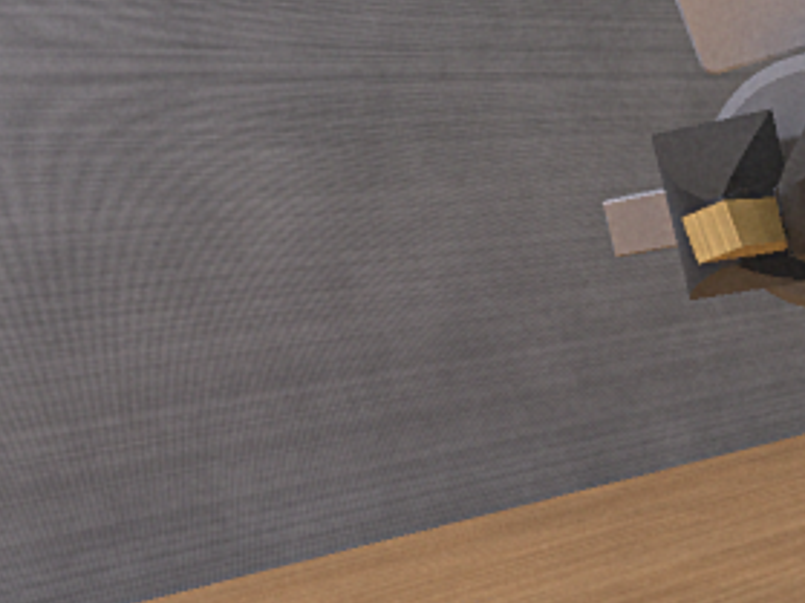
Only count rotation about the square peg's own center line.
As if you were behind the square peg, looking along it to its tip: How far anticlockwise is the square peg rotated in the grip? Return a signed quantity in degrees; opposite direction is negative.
-11

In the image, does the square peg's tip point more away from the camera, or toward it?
toward

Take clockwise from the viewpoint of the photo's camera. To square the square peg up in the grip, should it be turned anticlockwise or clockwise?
clockwise

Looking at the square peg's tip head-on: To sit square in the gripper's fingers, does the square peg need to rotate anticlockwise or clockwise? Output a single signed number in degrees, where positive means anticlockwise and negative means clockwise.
-11
